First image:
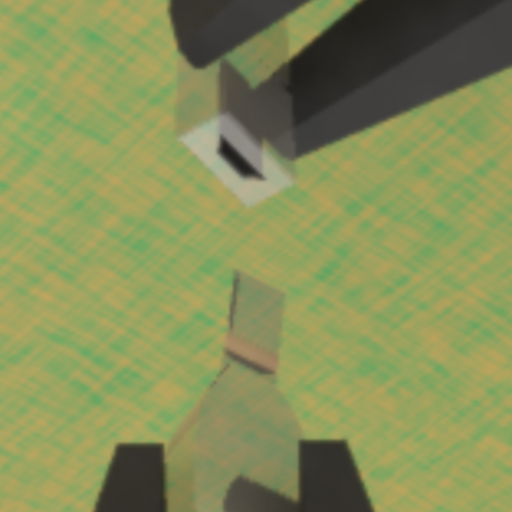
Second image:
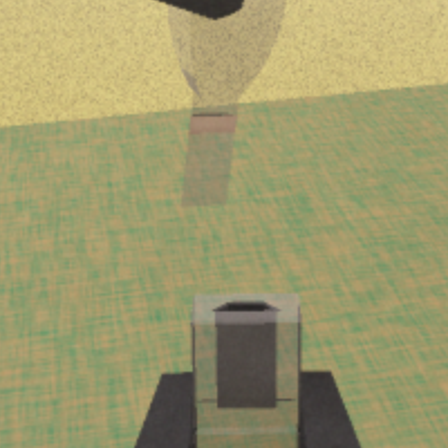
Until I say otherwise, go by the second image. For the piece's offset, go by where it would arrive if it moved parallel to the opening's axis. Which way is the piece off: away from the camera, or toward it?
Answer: away

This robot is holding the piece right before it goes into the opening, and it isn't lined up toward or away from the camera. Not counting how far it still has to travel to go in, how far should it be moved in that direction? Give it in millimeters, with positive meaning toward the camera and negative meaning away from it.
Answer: +1.6 mm

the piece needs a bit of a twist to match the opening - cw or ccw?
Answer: cw

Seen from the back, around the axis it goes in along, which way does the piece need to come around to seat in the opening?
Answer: Clockwise

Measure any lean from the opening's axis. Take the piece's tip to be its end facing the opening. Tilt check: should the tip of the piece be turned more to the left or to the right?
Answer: right

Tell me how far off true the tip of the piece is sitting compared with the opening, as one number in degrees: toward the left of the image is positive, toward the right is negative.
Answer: 7.5°

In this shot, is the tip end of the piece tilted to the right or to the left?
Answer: It's tilted to the left.

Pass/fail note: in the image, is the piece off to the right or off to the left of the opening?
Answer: Off to the left

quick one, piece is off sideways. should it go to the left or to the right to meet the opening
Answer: to the right

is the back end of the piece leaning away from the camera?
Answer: yes
